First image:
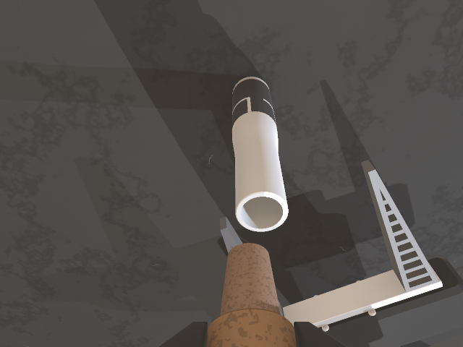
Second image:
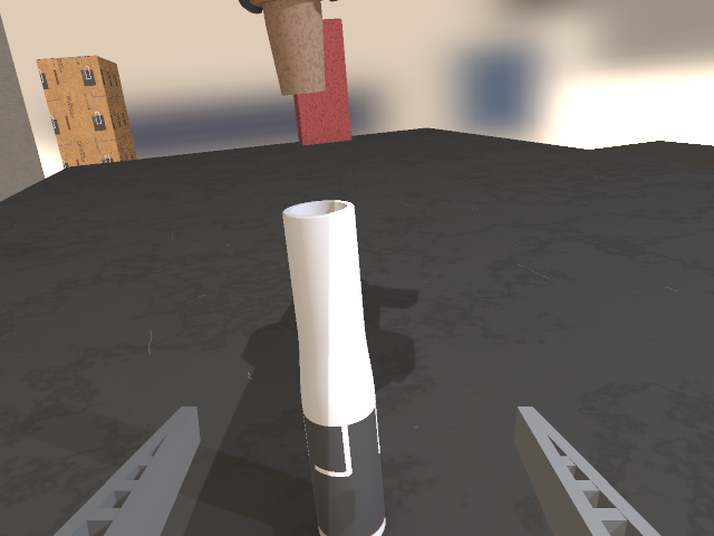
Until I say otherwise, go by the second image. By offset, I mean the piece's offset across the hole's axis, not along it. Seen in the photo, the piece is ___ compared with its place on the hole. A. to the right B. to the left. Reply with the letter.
B

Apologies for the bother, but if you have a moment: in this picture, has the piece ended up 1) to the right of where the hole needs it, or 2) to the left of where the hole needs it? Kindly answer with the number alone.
2

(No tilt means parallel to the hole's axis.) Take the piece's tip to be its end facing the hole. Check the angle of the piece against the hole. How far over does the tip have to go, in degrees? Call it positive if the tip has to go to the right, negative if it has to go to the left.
-2°

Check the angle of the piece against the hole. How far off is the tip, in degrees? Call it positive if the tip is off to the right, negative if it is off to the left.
+2°

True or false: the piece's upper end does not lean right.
true

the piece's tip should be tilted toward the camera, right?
yes

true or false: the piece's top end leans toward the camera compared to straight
true

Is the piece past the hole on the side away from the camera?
Yes

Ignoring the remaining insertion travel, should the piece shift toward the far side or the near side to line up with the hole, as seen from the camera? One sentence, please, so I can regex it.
It should shift toward the near side.

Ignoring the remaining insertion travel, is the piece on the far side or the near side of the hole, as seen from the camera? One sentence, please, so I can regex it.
It is on the far side.
